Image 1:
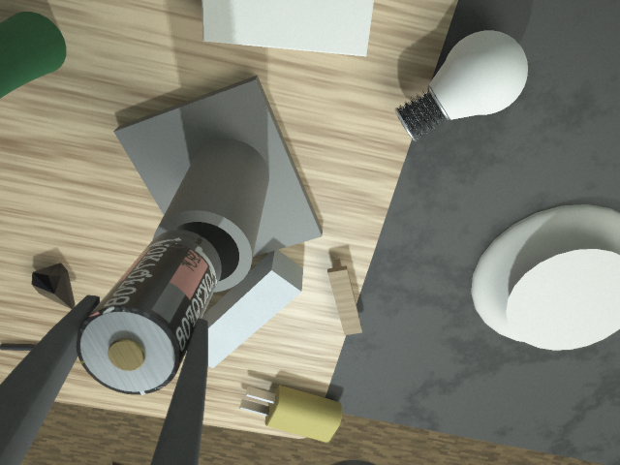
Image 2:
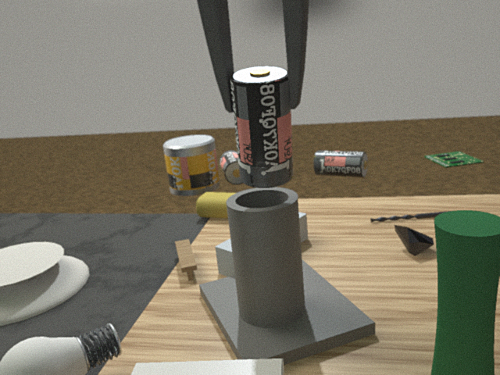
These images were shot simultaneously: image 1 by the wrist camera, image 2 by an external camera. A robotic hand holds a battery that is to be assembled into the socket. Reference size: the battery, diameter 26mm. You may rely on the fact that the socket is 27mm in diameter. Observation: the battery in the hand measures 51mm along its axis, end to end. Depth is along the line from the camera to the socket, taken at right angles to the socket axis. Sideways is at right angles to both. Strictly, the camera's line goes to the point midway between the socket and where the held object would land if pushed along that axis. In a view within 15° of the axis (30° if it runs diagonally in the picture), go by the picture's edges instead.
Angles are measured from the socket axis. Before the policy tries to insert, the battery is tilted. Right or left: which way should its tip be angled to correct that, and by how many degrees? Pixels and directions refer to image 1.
Left, 5 degrees
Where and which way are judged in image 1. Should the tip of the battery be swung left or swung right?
It should be swung left.
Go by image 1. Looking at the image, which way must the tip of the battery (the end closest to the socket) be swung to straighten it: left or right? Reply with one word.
left
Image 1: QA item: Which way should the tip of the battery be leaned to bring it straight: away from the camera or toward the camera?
The tip should be leaned 9° toward the camera.
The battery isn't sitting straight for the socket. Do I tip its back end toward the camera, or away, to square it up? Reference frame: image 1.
Away
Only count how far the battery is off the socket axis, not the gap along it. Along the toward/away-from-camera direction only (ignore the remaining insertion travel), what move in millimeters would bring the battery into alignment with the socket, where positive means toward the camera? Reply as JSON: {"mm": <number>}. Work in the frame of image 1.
{"mm": -2.5}
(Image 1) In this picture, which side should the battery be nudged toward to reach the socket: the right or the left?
It should be nudged toward the right.
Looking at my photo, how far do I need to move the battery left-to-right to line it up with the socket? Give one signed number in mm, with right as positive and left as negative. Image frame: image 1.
+4.6 mm
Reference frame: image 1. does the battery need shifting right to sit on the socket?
yes
